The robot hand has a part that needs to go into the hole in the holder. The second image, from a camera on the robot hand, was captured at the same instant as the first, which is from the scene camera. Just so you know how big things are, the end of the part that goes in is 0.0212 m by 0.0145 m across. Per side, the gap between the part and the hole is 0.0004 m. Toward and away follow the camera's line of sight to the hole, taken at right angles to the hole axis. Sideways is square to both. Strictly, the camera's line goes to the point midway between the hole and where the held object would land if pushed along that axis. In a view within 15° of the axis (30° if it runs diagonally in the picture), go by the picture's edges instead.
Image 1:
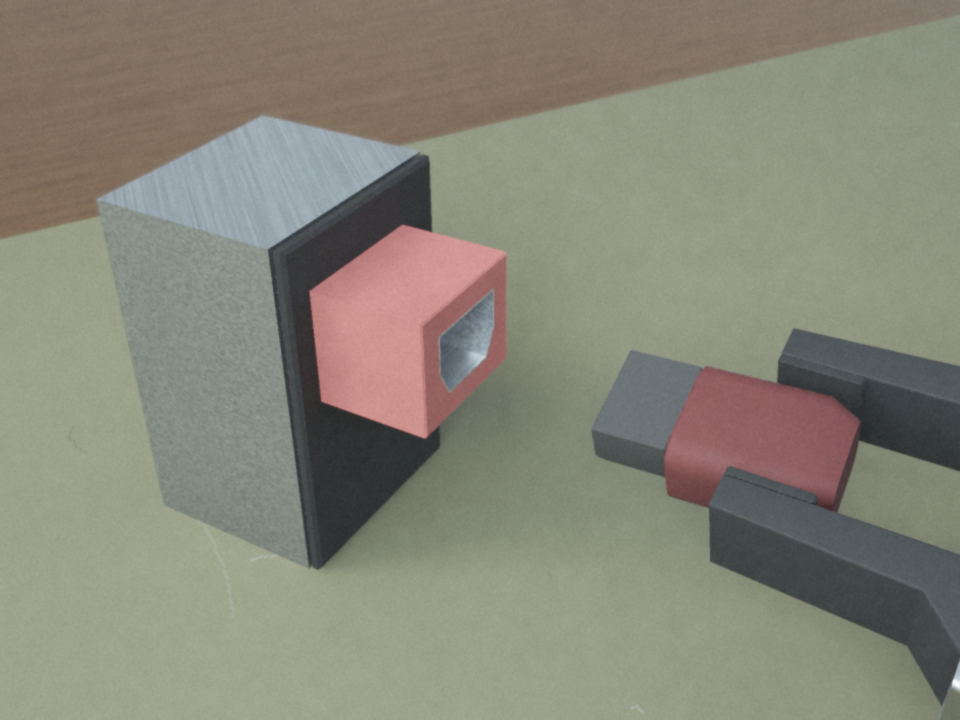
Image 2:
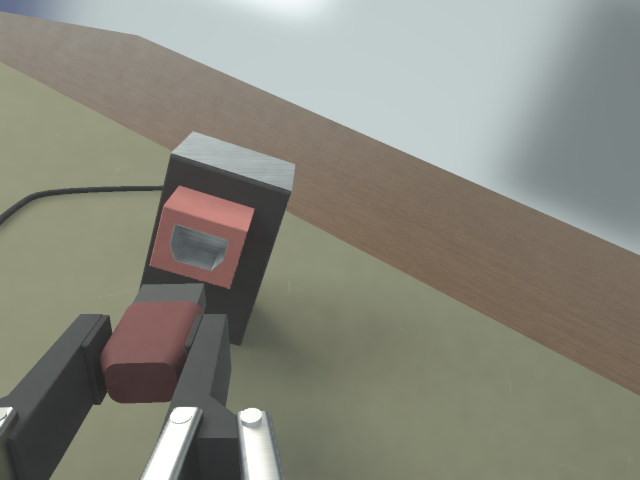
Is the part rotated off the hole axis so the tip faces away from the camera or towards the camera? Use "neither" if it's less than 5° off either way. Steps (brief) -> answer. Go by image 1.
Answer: If it were straight, the part would be seen about 72° from end-on
It's seen about 73° from end-on
Its tail end leans 73 - 72 = 1° away from the camera, so its tip points towards the camera
Final answer: neither
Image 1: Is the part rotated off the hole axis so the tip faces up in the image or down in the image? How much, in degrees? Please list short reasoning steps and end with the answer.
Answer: Tip at [614, 410]
30 mm back along its center line: [759, 450]
If it were straight, that would be at [757, 455]
The difference has a component of 6.1 px up in the image
At about 5.2 px/mm, that's 6.1 / 5.2 = 1.2 mm
Its tail end leans asin(1.2 / 30) = 2° that way, so its tip points down in the image
Final answer: 2° down
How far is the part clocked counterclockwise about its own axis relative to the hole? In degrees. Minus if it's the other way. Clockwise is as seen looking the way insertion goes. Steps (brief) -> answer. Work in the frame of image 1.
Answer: Across its tip, its midline runs from [594, 450] to [633, 372]
Matched to the hole, that would run from [593, 438] to [633, 384]
So it's rolled about 19° counterclockwise
Final answer: 19
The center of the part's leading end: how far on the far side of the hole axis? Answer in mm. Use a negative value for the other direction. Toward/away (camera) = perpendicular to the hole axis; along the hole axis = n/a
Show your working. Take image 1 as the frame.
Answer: Image 1: tip at [614, 410], hole at [467, 343]
Image 2: tip at [175, 302], hole at [197, 249]
Let g be the gap along the axis, d the offset away from image 1's camera, and s the offset downward in image 1
s ≈ 4.2 mm
In image 1 it looks 32.5 mm out along the axis: 0.9 g + 0.44 d = 32.5
In image 2 it looks 1.4 mm across the axis (right is positive): 0.89 d - 0.46 s = 1.4
Solving: g = 34.3 mm, d = 3.7 mm
Final answer: 3.7
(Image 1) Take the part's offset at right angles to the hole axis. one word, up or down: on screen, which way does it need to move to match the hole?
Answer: up
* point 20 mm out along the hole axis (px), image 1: [551, 369]
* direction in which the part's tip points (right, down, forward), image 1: [-0.88, -0.23, 0.41]
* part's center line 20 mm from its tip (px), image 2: [163, 332]
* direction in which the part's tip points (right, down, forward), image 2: [-0.05, -0.38, 0.93]
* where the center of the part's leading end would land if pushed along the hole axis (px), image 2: [195, 261]
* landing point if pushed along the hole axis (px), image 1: [469, 364]
